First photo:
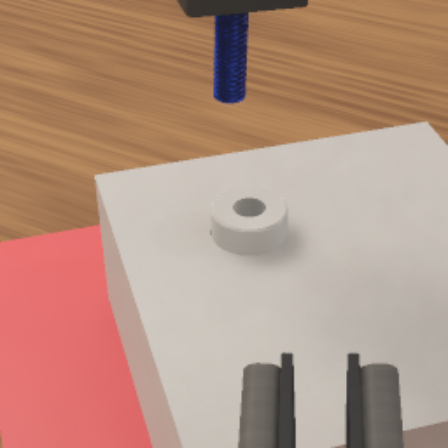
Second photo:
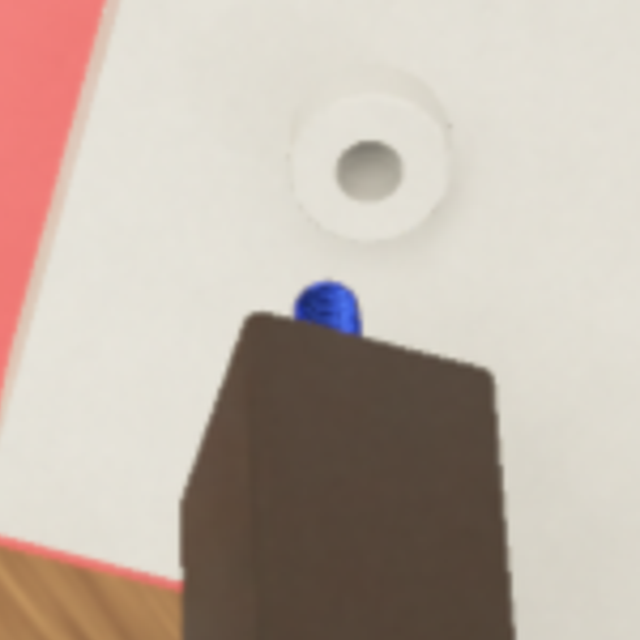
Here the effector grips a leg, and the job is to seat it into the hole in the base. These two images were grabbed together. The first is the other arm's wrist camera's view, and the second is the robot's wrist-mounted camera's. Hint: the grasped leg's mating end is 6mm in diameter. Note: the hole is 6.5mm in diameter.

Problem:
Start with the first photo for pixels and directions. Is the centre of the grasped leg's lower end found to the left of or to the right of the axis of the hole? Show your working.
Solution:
Tip at [229, 96], hole at [249, 207]
Gap along the axis ≈ 25.3 mm
Pushed straight in, it lands at [230, 210]
Its miss has a component of 18.9 px left
Scale that way ≈ 5.1 px/mm
Offset = 18.9 / 5.1 = 3.7 mm
=> left
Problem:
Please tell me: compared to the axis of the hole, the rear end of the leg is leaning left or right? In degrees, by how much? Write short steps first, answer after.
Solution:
Tip at [229, 96]
10 mm back along its center line: [230, 44]
If it were straight, that would be at [228, 45]
The difference has a component of 1.8 px right
At about 5.79 px/mm, that's 1.8 / 5.79 = 0.3 mm
Its rear end leans asin(0.3 / 10) = 2° that way, so its tip points left
=> 2 degrees right
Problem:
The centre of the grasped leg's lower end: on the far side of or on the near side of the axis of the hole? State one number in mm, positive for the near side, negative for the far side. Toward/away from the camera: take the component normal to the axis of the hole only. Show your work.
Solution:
The first photo: tip at [229, 96], hole at [249, 207]
The second photo: tip at [326, 308], hole at [369, 171]
Let g be the gap along the axis, d the offset away from the first photo's camera, and s the offset to the right in the first photo
s ≈ -3.7 mm
In the first photo it looks 19.9 mm out along the axis: 0.81 g + 0.58 d + 0.01 s = 19.9
In the second photo it looks 11.1 mm out along the axis: 0.48 g - 0.71 d + 0.51 s = 11.1
Solving: g = 25.4 mm, d = -1.1 mm
=> 1.1
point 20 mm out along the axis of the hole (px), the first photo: [249, 118]
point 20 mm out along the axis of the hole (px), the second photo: [369, 286]
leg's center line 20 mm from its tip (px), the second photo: [333, 445]
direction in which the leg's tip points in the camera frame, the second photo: [0.03, -0.70, 0.71]
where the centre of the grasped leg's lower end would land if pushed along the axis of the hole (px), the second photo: [329, 161]
